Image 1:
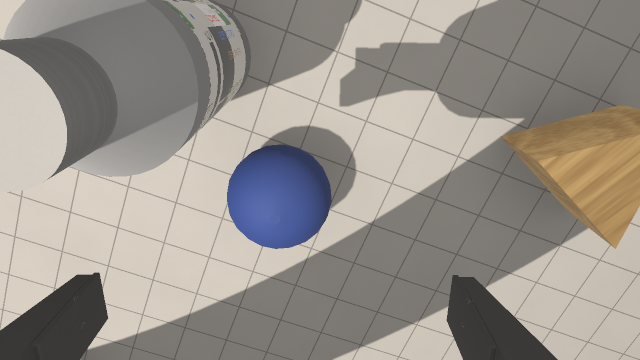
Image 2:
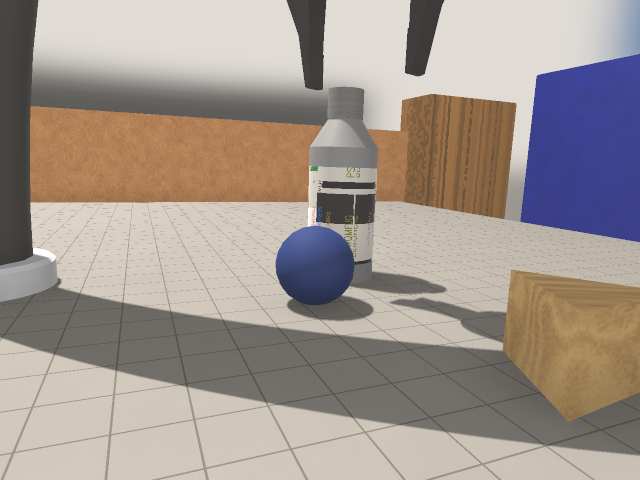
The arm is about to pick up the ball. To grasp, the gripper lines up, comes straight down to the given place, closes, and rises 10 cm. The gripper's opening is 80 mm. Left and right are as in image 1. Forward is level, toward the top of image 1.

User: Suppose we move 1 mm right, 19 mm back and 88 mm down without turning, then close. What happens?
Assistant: The fingers miss it, and close on air.

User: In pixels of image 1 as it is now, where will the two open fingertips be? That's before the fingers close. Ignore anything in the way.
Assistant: [206, 211] and [390, 213]

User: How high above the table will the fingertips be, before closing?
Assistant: 54 mm

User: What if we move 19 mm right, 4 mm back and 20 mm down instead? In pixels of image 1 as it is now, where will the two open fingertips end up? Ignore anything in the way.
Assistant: [206, 264] and [493, 266]
